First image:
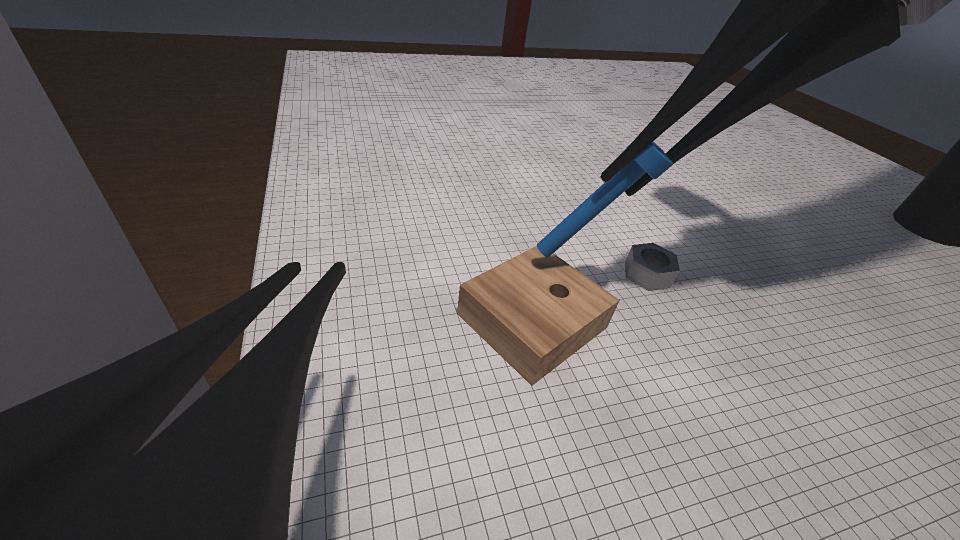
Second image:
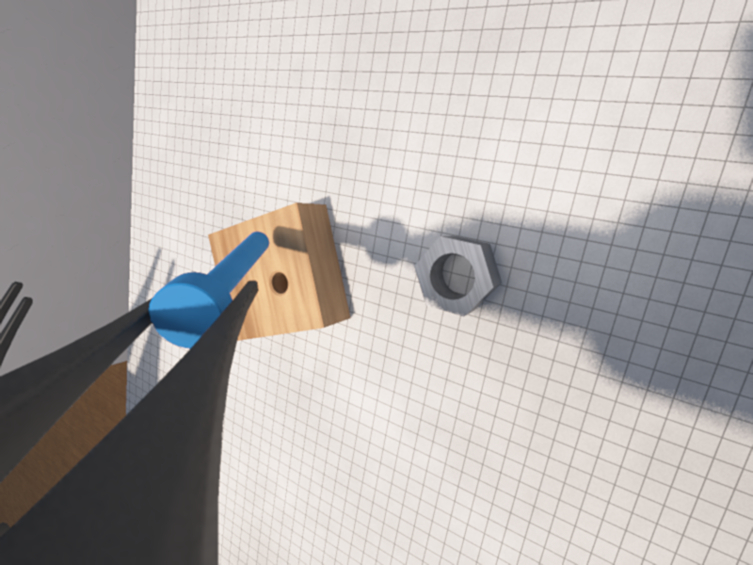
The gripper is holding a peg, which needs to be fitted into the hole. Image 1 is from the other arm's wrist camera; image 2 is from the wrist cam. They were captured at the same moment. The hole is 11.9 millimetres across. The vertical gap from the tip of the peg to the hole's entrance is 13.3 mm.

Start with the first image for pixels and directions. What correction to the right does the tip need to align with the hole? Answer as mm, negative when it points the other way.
15.9

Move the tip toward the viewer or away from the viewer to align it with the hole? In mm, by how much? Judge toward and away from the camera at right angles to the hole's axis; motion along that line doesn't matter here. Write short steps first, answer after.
The first image: tip at [543, 250], hole at [559, 289]
The second image: tip at [258, 241], hole at [278, 283]
Let g be the gap along the axis, d the offset away from the first image's camera, and s the offset to the right in the first image
s ≈ -15.9 mm
In the first image it looks 20.0 mm out along the axis: 0.75 g + 0.66 d + 0.03 s = 20.0
In the second image it looks 6.0 mm out along the axis: 0.69 g - 0.6 d - 0.41 s = 6.0
Solving: g = 13.2 mm, d = 16.0 mm
Final answer: 16.0 mm toward

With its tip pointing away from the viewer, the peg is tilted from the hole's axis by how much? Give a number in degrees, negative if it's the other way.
-11

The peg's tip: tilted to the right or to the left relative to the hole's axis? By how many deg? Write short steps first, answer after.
Tip at [543, 250]
50 mm back along its center line: [606, 194]
If it were straight, that would be at [562, 177]
The difference has a component of 47.4 px to the right
At about 1.87 px/mm, that's 47.4 / 1.87 = 25.3 mm
Its tail end leans asin(25.3 / 50) = 30° that way, so its tip points to the left
Final answer: 30 deg left
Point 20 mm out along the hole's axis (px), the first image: [567, 264]
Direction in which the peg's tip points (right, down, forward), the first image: [-0.62, 0.60, 0.51]
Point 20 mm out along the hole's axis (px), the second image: [250, 288]
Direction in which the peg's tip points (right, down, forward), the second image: [0.00, -0.37, 0.93]
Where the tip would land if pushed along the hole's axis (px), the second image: [277, 241]
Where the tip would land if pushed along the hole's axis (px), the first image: [539, 266]
